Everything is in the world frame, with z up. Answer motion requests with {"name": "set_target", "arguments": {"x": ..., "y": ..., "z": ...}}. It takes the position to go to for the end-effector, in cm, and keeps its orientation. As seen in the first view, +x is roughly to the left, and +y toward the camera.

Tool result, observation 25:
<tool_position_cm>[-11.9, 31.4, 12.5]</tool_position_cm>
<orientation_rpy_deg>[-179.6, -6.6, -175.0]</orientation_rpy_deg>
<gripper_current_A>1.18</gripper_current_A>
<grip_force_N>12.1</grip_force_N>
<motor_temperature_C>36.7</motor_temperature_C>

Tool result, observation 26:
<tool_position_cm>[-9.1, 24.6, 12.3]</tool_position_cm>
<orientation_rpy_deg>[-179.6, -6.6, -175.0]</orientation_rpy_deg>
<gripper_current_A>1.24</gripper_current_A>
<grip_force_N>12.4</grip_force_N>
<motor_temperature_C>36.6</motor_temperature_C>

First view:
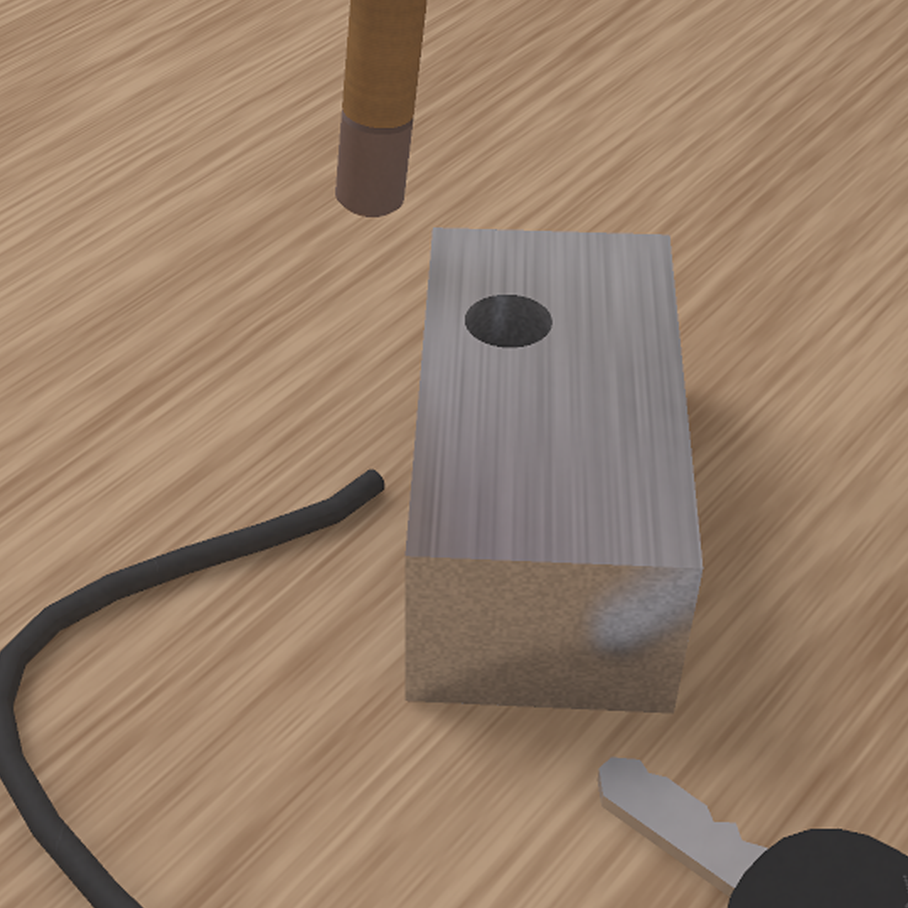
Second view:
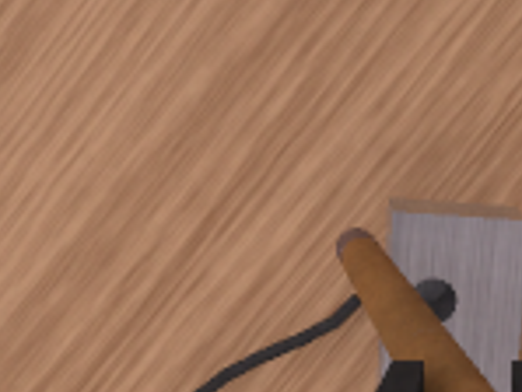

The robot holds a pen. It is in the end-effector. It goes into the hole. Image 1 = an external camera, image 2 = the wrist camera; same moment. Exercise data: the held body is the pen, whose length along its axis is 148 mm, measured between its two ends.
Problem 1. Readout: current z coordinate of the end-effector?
12.3
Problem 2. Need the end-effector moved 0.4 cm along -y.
{"name": "set_target", "arguments": {"x": -9.1, "y": 24.2, "z": 12.3}}
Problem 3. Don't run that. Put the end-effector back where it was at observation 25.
{"name": "set_target", "arguments": {"x": -11.9, "y": 31.4, "z": 12.5}}
